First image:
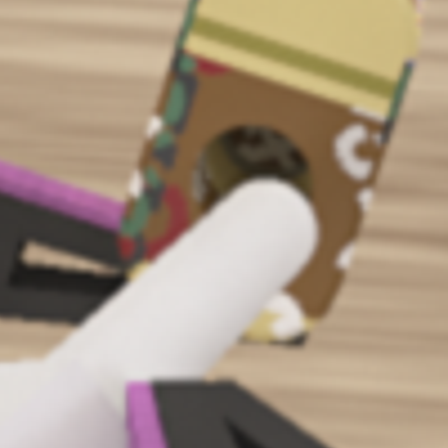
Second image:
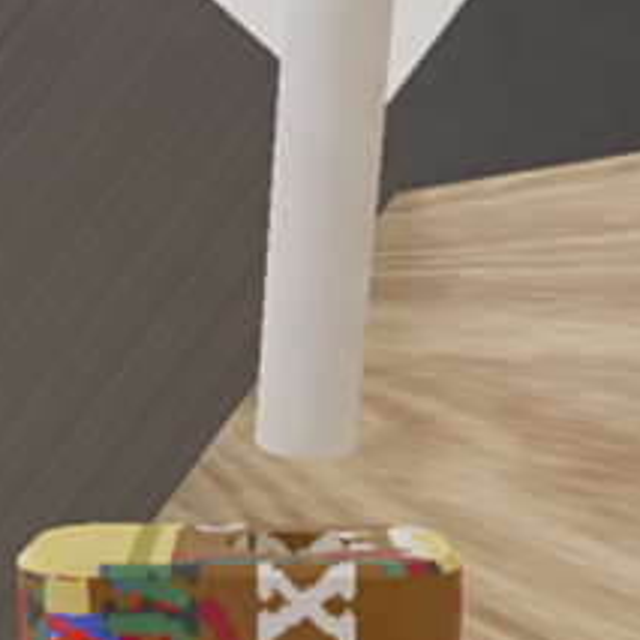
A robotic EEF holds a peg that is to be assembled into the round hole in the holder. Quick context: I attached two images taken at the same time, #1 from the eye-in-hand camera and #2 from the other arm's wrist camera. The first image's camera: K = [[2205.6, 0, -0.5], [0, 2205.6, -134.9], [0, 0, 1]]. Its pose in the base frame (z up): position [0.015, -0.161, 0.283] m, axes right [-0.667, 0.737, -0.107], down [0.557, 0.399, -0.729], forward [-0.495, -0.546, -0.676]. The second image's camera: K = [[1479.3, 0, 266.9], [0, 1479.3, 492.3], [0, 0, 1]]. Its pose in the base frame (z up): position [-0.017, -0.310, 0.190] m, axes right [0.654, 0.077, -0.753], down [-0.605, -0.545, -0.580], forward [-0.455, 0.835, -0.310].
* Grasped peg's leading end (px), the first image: (268, 229)
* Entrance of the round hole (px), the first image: (252, 182)
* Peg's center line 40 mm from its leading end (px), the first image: (80, 415)
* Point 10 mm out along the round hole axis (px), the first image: (239, 216)
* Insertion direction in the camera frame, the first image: [0.20, -0.09, 0.98]
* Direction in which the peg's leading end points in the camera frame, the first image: [0.37, -0.10, 0.93]
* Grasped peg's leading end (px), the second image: (305, 445)
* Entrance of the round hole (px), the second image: (288, 542)
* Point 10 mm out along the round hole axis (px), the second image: (289, 396)
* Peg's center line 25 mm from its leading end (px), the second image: (334, 72)
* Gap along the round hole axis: 6.5 mm
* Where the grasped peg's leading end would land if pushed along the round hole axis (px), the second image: (304, 537)
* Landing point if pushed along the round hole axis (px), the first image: (275, 206)
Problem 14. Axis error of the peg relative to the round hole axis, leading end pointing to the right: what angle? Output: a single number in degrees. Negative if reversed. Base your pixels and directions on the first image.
9.9
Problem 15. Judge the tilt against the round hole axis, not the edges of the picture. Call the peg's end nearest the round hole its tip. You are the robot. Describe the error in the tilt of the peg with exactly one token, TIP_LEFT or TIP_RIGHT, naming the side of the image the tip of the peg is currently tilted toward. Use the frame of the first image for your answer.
TIP_RIGHT
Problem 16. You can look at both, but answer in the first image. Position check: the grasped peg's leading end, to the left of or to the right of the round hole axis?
Right
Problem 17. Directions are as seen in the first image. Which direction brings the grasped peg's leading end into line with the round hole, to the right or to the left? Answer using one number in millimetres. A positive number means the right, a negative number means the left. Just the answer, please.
-1.7
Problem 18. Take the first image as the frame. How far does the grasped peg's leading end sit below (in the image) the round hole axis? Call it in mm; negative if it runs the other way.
1.7
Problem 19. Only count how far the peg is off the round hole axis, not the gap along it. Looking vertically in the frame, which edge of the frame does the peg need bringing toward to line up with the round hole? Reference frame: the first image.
The top edge
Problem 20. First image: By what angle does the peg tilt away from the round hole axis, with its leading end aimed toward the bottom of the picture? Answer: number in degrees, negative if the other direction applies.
-0.6
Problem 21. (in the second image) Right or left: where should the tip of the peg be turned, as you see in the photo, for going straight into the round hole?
right
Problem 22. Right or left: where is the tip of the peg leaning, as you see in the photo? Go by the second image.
left
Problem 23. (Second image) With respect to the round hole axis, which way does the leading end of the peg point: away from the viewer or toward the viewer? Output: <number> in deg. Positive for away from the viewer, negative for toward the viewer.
9.2
